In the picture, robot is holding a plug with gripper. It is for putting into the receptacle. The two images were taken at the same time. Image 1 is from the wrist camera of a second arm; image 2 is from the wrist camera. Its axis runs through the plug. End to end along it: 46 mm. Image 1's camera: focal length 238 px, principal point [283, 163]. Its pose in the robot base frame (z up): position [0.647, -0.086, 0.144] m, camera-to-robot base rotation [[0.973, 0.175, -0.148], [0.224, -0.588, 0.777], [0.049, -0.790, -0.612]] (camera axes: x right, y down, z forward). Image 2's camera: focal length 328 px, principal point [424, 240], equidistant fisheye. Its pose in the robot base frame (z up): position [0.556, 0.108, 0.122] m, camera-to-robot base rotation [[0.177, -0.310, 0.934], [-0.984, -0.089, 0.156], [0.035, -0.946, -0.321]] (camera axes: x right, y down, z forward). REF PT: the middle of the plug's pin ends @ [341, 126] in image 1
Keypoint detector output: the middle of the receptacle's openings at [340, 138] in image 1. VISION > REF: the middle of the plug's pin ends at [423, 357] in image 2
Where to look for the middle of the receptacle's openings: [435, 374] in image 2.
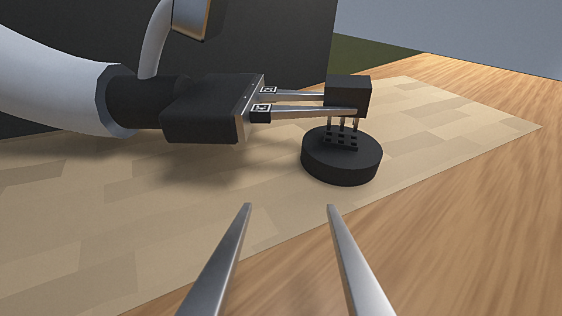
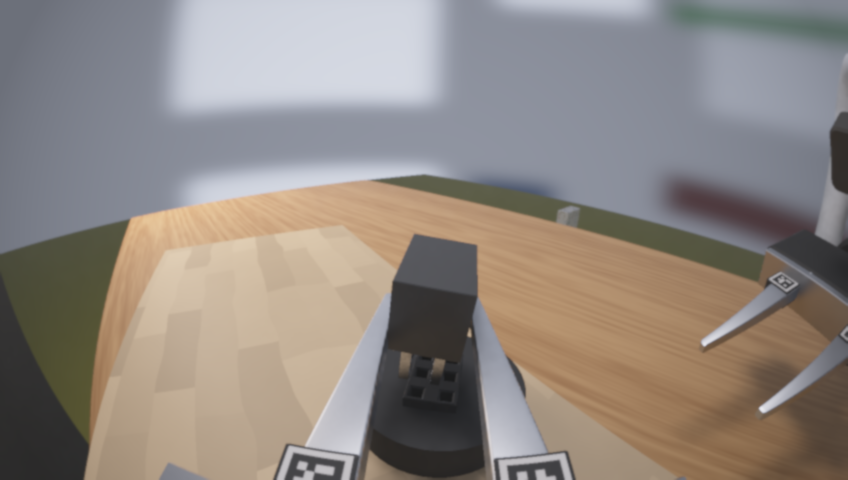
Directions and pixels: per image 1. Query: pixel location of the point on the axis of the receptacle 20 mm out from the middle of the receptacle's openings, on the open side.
[345, 119]
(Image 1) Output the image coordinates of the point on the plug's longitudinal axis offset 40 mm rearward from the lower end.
[347, 87]
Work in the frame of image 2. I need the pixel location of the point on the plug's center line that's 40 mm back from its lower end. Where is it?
[438, 274]
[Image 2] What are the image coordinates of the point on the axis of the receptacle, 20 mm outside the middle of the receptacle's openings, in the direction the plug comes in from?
[438, 337]
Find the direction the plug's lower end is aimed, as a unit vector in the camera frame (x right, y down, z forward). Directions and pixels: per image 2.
[-0.13, 0.91, 0.40]
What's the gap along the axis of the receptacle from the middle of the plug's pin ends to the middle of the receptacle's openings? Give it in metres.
0.0099 m
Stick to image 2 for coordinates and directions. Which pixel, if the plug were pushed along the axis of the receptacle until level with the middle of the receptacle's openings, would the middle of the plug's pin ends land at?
[422, 375]
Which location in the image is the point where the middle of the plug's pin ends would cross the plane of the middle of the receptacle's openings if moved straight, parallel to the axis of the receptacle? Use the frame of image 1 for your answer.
[339, 135]
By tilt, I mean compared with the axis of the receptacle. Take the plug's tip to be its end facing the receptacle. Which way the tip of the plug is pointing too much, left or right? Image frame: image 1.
It points too much to the right.
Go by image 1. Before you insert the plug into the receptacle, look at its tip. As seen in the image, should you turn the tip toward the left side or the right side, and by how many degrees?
The left side, 4 degrees
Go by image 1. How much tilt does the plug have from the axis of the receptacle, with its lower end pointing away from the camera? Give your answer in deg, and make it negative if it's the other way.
7
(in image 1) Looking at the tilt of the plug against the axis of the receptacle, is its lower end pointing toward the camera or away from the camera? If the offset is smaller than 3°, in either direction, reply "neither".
Away
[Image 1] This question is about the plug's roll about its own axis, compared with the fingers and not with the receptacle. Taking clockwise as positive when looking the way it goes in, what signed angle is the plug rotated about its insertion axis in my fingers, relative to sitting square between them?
6°
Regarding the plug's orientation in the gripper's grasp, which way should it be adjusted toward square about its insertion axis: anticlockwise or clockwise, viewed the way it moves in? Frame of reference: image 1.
Anticlockwise
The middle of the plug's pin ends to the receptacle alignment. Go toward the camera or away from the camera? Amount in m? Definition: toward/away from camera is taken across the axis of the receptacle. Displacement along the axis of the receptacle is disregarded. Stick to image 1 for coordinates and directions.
Toward, 0.0052 m
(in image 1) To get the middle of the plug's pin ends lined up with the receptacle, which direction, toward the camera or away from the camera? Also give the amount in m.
Toward, 0.0052 m
